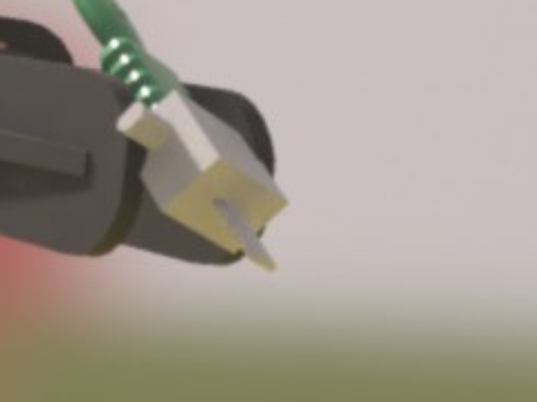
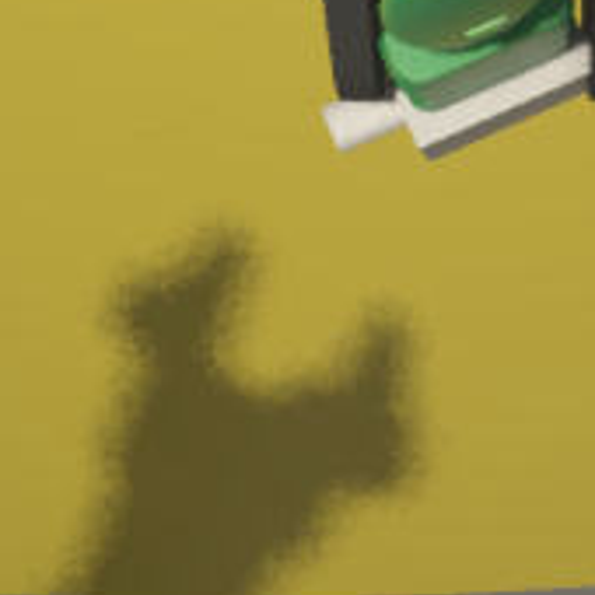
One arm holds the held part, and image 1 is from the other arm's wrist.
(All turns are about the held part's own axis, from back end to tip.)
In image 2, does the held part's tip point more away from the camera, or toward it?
away
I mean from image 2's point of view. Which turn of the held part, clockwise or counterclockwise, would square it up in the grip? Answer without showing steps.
clockwise
